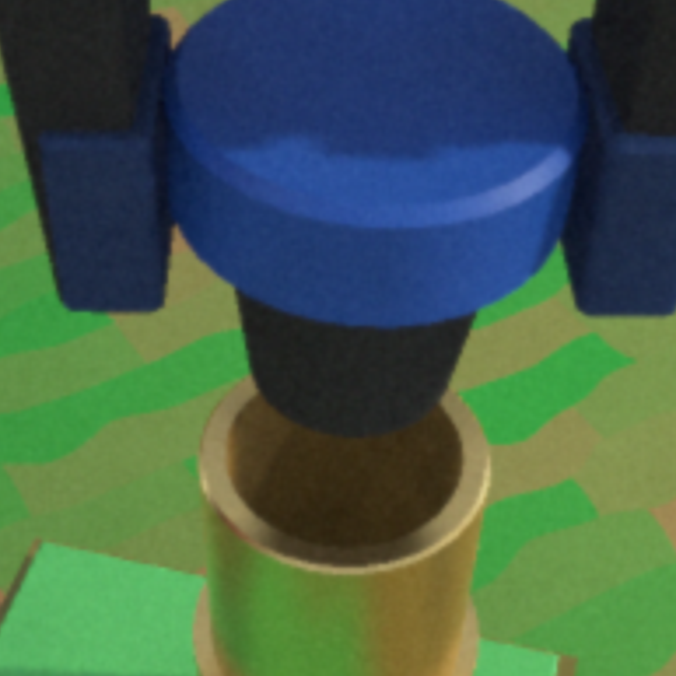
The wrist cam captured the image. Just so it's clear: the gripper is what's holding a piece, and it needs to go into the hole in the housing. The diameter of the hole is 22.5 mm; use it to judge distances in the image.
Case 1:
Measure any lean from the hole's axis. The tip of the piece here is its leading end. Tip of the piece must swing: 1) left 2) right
2
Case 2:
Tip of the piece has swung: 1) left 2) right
1
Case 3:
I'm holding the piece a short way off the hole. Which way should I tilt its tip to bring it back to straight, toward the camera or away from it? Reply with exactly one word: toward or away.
toward
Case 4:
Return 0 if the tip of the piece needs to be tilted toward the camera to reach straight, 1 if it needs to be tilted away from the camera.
0
